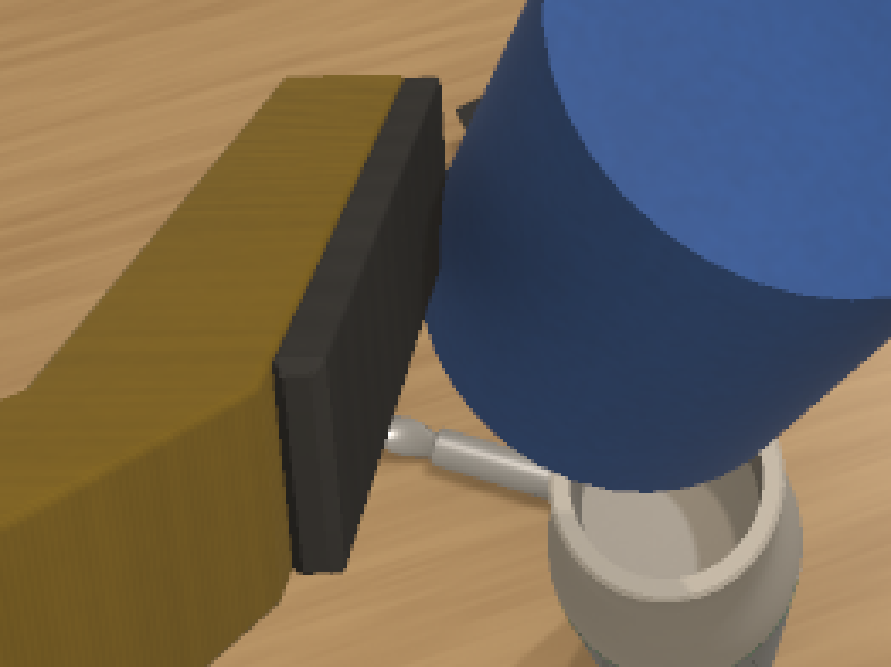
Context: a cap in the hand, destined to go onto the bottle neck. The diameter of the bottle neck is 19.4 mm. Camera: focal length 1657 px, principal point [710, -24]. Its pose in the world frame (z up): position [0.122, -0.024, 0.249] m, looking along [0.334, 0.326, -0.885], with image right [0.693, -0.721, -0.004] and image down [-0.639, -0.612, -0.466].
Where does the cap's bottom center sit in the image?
[626, 283]
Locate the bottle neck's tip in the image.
[666, 476]
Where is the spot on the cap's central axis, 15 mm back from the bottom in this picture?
[715, 164]
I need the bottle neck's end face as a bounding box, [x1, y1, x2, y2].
[548, 359, 784, 601]
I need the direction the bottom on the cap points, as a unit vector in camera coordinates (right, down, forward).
[-0.33, 0.53, 0.78]
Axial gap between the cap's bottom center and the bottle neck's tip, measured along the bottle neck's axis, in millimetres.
Can't tell exactly from nearly end-on: roughly 37 to 52 mm. A look from the side would help.
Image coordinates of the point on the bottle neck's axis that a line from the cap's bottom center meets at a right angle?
[641, 300]
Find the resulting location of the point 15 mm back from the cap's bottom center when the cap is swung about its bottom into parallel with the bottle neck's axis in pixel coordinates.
[611, 188]
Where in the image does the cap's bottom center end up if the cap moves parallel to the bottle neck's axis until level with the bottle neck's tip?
[656, 464]
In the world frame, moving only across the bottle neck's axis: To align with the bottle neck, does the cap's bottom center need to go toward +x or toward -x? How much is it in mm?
0.1 mm -x
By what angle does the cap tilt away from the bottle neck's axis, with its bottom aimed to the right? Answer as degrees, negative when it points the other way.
-19
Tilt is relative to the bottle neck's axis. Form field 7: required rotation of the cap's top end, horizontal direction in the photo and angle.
Left, 19°
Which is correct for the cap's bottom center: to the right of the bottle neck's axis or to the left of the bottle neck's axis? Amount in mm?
0.9 mm left
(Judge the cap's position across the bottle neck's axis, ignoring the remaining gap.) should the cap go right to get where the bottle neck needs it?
yes
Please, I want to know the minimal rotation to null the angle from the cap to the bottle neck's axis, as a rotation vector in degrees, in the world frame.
[-10, -18, 0]
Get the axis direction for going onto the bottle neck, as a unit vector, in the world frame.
[0.00, 0.00, -1.00]
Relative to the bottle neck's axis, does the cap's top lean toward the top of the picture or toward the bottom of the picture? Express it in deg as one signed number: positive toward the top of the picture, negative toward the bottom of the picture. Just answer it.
6
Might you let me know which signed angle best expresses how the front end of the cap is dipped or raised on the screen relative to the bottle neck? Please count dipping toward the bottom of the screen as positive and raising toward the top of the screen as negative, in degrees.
+6°
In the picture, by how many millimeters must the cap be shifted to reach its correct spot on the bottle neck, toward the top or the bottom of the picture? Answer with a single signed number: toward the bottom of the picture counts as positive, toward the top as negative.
+1.0 mm
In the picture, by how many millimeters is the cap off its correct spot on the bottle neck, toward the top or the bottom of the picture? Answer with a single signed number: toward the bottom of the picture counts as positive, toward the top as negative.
-1.0 mm
